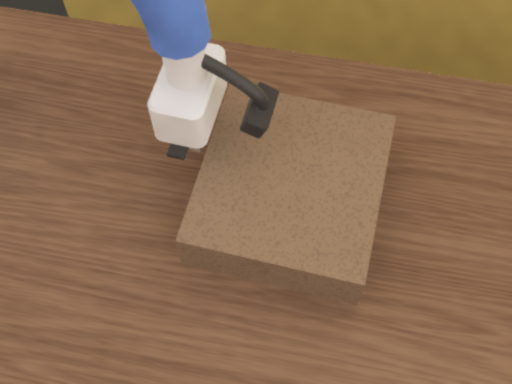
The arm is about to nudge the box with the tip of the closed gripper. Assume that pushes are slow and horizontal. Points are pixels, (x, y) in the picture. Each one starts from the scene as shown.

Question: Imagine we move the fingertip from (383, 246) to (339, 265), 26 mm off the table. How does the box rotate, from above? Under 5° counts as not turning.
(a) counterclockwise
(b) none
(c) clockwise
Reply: c

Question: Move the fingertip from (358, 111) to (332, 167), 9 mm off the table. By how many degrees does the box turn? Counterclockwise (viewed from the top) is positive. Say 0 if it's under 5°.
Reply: -8

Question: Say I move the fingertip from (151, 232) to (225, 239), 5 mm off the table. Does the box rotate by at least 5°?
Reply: Yes.

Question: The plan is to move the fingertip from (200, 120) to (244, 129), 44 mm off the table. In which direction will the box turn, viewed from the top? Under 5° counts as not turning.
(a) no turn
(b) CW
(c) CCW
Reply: b

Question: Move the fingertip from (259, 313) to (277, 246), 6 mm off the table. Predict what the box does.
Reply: It slides along with almost no turn.

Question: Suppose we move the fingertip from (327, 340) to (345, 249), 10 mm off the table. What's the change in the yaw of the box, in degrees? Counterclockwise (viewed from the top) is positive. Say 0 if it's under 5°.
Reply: 20

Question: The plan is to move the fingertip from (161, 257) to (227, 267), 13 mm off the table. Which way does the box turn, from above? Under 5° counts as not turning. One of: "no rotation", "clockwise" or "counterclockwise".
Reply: counterclockwise

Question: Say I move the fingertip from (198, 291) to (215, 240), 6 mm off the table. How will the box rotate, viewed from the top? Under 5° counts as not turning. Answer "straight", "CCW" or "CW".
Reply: CW

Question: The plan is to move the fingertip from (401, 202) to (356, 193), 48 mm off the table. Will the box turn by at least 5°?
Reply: No

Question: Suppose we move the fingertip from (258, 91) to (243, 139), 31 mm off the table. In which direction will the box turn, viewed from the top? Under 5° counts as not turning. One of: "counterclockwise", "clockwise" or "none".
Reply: counterclockwise
